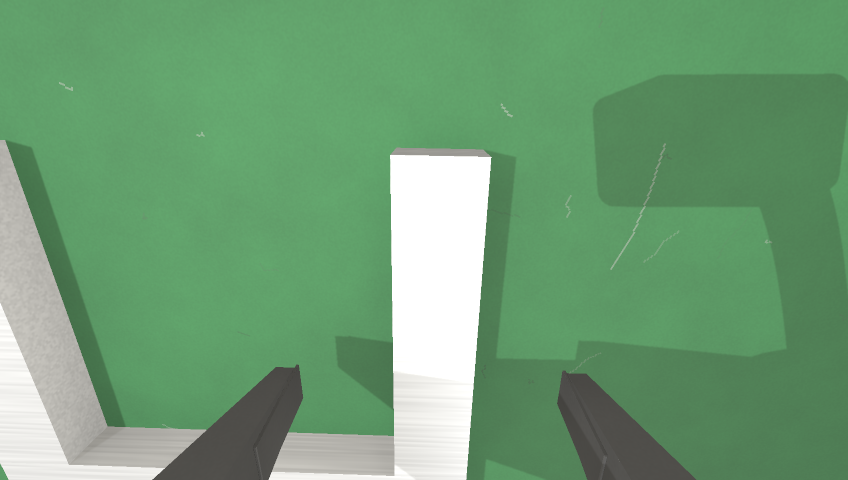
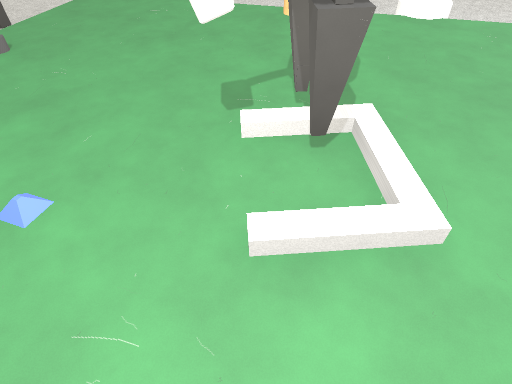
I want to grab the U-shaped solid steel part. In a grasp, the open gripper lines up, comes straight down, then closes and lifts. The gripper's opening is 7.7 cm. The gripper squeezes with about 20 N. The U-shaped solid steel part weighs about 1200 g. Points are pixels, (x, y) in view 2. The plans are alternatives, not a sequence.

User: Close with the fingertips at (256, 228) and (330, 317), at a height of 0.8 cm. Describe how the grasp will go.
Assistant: A finger hits the U-shaped solid steel part on the way in.

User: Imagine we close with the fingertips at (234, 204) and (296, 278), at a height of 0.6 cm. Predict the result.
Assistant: It swings in the fingers, since they grip too far from its center of mass.
